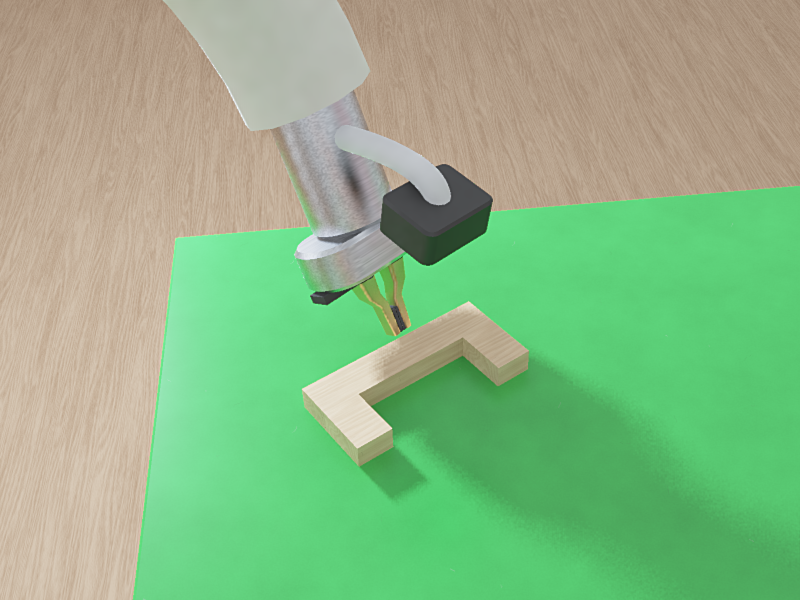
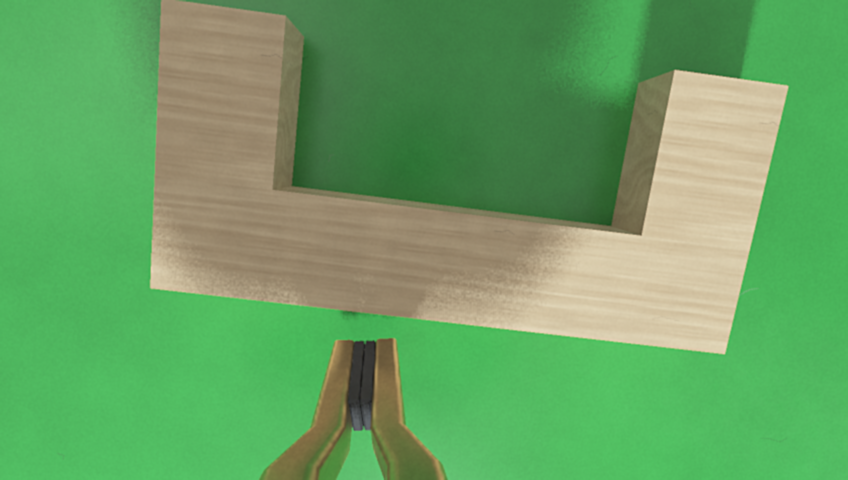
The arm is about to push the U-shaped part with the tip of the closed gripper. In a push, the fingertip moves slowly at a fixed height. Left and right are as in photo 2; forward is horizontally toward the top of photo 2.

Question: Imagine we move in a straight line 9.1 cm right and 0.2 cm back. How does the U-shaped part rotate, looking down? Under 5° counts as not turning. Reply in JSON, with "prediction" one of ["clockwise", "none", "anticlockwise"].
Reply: {"prediction": "none"}
